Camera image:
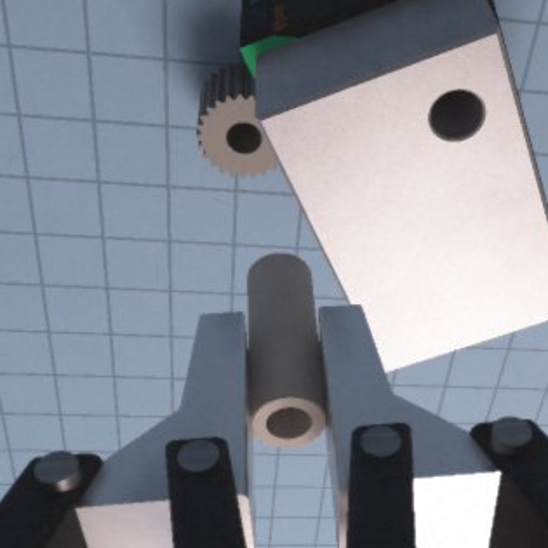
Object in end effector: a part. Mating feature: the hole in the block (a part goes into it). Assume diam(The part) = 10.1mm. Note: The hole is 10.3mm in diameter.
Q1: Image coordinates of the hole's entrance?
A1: (457, 115)
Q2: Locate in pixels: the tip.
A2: (279, 278)
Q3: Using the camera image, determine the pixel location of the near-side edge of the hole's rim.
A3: (454, 91)
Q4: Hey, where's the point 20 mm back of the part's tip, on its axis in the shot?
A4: (285, 366)
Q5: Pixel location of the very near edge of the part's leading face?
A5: (272, 253)
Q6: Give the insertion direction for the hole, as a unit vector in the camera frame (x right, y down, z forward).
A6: [-0.10, -0.66, 0.74]
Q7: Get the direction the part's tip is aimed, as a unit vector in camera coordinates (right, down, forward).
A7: [-0.13, -0.66, 0.74]
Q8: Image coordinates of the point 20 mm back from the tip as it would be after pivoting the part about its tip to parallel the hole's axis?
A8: (281, 366)
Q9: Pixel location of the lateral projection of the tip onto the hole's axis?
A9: (500, 246)
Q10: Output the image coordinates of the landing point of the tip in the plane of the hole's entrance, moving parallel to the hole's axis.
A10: (276, 141)
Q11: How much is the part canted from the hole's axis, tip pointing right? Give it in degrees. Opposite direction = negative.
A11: -1.6
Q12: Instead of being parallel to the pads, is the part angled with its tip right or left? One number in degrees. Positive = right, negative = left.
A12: 0.0
